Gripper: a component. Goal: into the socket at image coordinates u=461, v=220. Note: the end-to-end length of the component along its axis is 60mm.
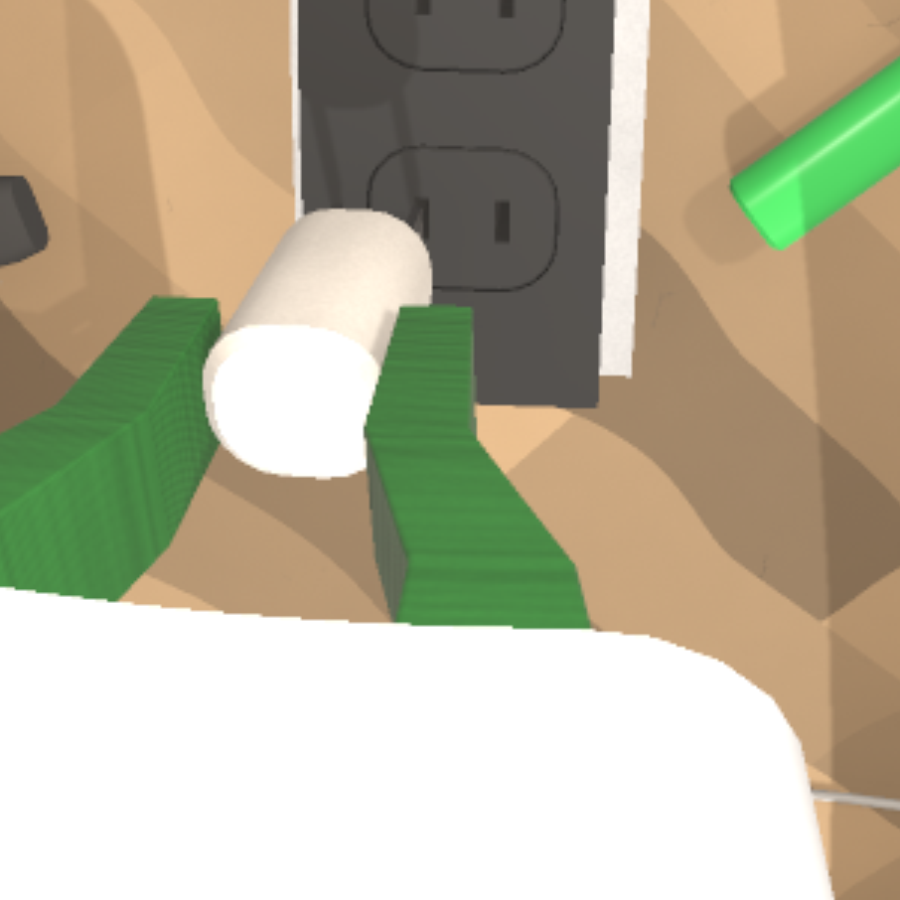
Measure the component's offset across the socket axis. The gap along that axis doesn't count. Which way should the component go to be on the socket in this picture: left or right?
right
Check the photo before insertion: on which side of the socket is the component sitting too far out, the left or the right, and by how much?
The left, 12.4 mm
